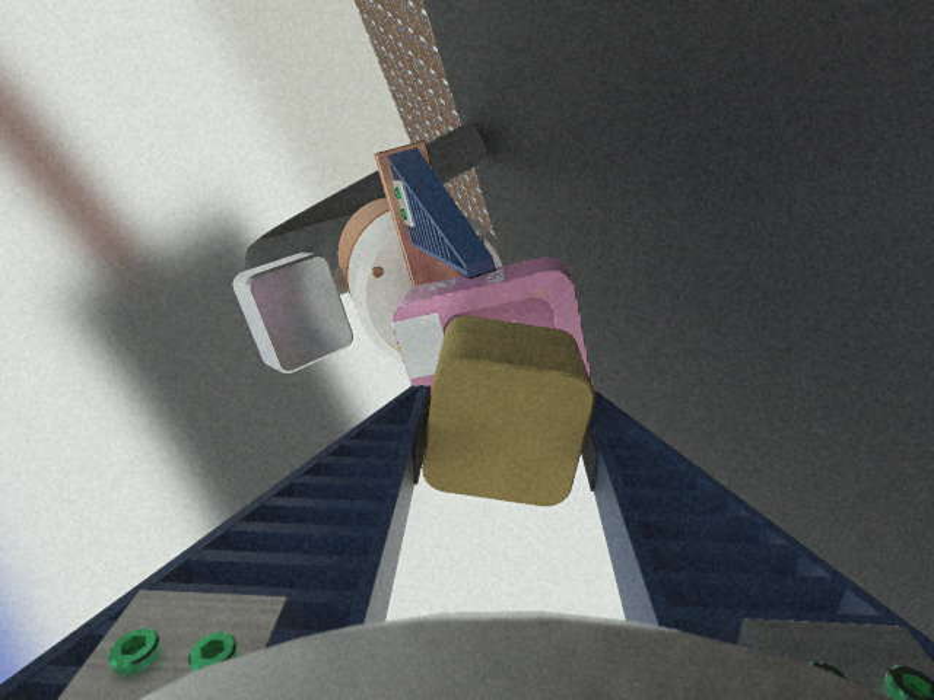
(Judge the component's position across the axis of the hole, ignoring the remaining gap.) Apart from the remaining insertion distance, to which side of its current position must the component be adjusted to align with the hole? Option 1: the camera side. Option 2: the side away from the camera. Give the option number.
2
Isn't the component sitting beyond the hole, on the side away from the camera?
No
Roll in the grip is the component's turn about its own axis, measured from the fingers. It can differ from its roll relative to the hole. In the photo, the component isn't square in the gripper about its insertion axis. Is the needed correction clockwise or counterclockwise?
Counterclockwise
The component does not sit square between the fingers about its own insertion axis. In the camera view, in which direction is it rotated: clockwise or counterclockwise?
Clockwise
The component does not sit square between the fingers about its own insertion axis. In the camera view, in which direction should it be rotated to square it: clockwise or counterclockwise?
Counterclockwise
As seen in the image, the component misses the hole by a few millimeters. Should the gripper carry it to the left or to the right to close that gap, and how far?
To the right, 0.8 mm
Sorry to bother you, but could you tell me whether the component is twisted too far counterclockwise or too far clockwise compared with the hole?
Clockwise
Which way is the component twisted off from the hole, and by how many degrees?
Clockwise, 22°
